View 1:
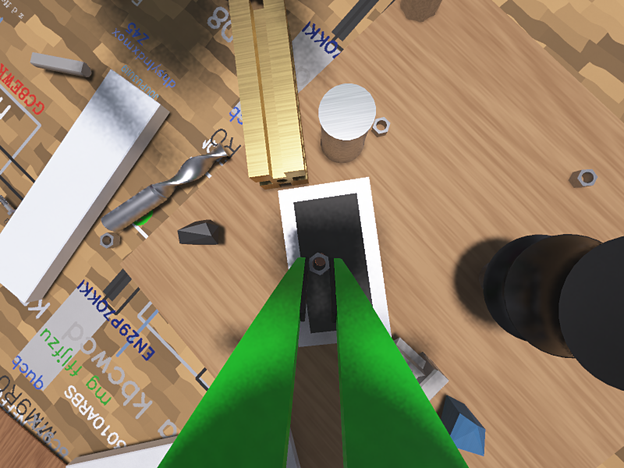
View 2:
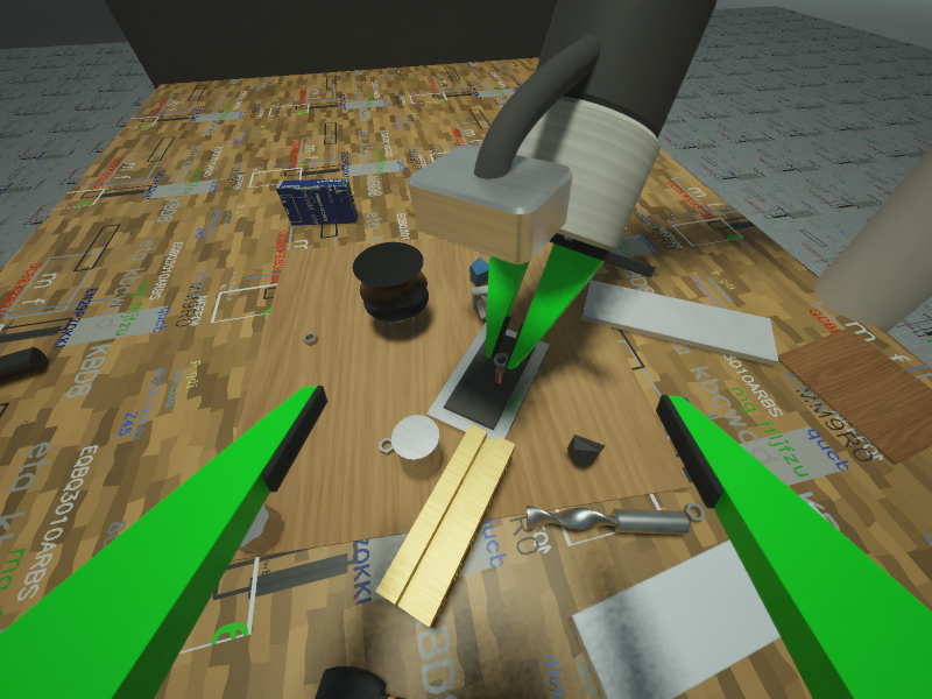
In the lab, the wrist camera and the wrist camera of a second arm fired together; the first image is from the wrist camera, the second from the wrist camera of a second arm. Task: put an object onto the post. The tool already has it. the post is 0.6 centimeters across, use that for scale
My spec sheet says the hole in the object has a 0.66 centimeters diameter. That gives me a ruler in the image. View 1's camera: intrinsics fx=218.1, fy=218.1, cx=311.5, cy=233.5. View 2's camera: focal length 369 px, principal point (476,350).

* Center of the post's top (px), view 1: (320,260)
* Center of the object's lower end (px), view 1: (320,264)
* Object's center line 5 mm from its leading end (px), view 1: (318,263)
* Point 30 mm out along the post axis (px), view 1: (318,268)
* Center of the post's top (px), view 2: (499,369)
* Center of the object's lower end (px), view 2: (501,362)
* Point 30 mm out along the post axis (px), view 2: (502,342)
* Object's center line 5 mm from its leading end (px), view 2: (501,359)
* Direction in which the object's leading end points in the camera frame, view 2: [0.05, 0.45, 0.89]
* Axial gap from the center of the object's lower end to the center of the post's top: 7 mm
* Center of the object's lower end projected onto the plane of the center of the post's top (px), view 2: (500,368)
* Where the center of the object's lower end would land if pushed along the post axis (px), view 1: (320,262)

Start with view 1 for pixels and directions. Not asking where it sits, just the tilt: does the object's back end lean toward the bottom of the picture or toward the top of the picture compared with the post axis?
Up

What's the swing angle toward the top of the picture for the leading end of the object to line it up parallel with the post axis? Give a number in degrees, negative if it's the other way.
11

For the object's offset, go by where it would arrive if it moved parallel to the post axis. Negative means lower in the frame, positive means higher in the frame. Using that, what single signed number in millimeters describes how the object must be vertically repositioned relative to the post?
+1 mm

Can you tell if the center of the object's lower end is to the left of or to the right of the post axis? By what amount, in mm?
0 mm
